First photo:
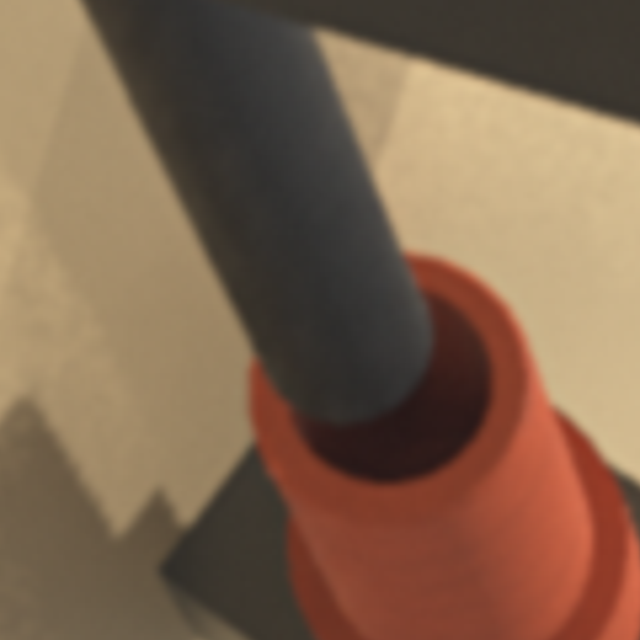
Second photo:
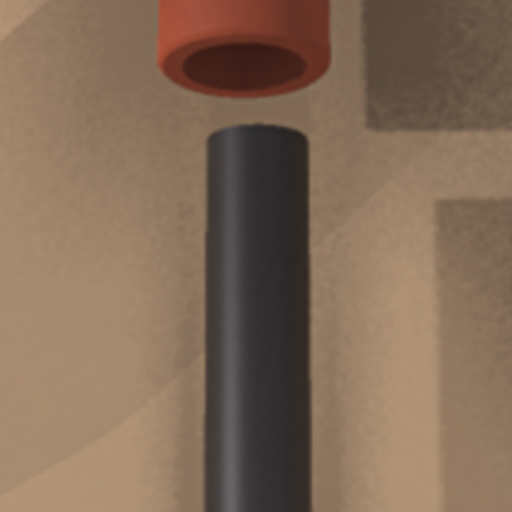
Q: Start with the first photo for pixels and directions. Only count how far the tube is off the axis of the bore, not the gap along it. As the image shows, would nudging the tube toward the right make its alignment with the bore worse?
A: No
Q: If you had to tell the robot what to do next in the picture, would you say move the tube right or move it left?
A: I'd say move it right.
